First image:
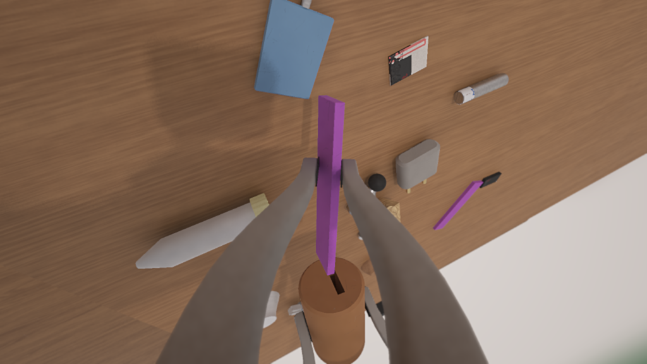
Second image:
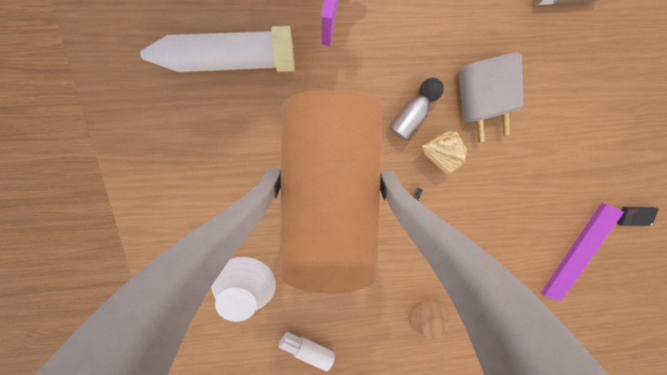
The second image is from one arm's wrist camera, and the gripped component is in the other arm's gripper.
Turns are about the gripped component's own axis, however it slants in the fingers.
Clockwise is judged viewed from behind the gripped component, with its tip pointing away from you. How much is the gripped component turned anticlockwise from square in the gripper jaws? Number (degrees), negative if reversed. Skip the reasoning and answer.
23

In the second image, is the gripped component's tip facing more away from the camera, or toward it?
Toward
